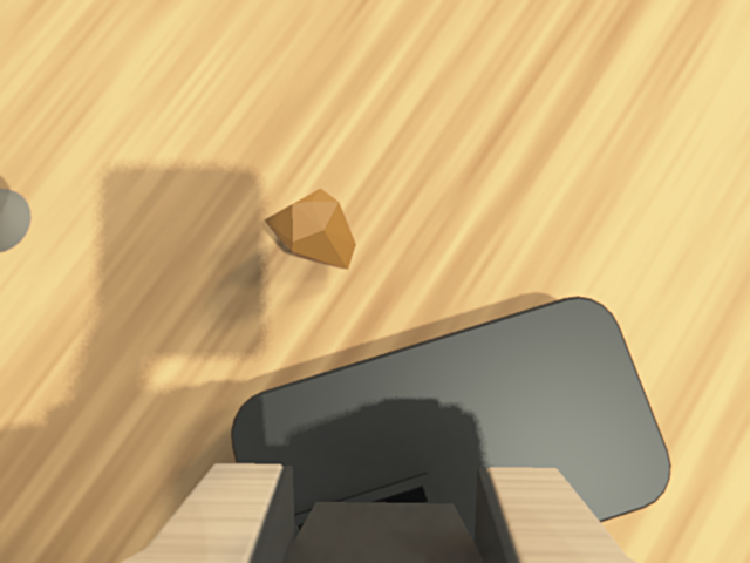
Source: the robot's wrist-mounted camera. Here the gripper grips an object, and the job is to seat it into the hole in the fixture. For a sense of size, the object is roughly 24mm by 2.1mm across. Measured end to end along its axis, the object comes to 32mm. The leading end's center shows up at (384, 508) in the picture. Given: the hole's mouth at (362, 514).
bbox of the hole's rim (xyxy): [297, 486, 427, 542]
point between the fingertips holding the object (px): (384, 542)
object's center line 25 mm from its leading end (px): (384, 557)
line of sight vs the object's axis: 13°
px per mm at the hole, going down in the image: 5.6
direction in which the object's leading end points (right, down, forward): [0.02, 0.18, 0.98]
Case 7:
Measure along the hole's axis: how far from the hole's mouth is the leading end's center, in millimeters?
Unclear from nearly end-on: about 3 to 15 mm. A look from the side would help.
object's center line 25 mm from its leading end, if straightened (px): (384, 558)
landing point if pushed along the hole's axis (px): (384, 497)
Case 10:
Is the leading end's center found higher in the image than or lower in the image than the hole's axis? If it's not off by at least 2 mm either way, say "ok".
higher
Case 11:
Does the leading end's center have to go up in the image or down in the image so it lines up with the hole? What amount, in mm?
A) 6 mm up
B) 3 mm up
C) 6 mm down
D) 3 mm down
D
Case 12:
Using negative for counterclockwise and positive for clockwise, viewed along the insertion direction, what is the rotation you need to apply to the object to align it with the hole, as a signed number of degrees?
-17°
